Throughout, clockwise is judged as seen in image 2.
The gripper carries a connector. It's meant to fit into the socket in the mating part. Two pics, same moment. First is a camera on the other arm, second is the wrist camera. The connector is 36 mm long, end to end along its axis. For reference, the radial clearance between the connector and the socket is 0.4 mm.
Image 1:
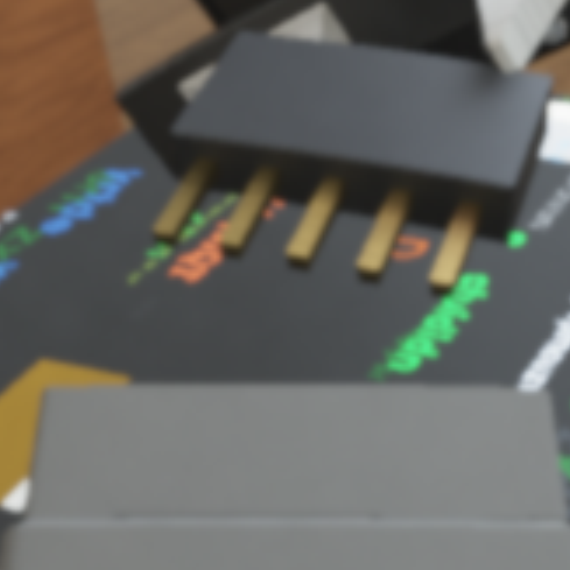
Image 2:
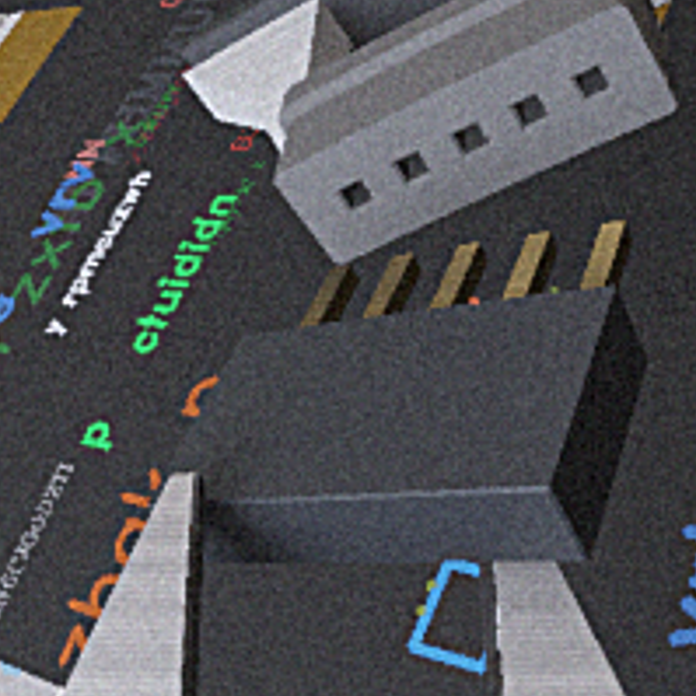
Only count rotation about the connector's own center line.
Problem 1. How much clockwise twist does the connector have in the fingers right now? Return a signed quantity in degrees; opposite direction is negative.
-29.8
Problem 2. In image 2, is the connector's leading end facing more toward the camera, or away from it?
Away
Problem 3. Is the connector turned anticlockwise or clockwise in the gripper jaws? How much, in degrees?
Anticlockwise, 29.8 degrees
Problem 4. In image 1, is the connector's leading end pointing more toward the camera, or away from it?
Toward
